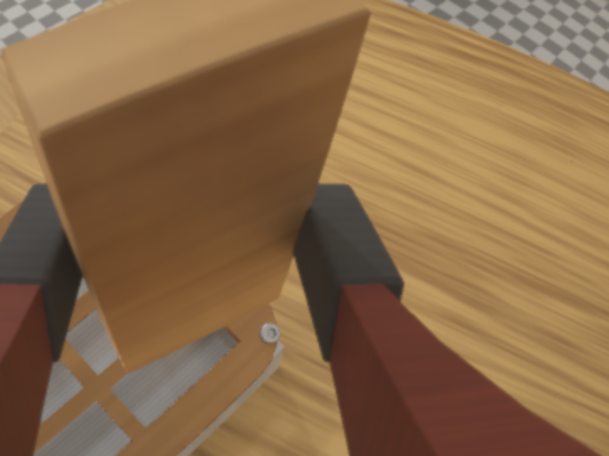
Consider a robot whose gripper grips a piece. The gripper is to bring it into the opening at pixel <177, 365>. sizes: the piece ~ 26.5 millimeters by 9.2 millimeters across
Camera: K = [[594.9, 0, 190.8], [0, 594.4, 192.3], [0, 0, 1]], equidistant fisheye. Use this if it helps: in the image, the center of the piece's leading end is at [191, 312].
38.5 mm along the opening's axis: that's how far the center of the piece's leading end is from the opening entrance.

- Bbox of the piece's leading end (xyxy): [102, 253, 278, 374]
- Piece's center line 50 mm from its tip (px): [191, 101]
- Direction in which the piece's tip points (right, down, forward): [0.00, 0.52, 0.85]
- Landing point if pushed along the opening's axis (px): [158, 341]

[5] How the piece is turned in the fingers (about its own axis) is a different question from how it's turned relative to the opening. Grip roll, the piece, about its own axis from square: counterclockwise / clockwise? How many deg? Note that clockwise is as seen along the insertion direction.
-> Counterclockwise, 28°

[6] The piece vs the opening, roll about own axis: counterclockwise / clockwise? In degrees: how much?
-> Clockwise, 16°

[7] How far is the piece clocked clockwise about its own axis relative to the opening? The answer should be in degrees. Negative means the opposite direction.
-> 16

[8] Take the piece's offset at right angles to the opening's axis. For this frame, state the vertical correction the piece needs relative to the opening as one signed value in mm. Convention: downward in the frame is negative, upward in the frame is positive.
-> -5.2 mm

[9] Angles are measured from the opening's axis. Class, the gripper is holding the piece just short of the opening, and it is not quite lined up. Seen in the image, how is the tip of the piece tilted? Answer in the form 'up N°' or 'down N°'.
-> down 10°

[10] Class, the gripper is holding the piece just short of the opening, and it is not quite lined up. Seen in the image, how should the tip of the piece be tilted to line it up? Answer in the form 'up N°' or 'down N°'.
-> up 10°

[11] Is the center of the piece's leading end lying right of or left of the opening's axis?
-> Left

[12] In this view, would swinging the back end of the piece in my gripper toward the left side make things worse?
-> Yes

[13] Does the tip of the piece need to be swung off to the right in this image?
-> No.
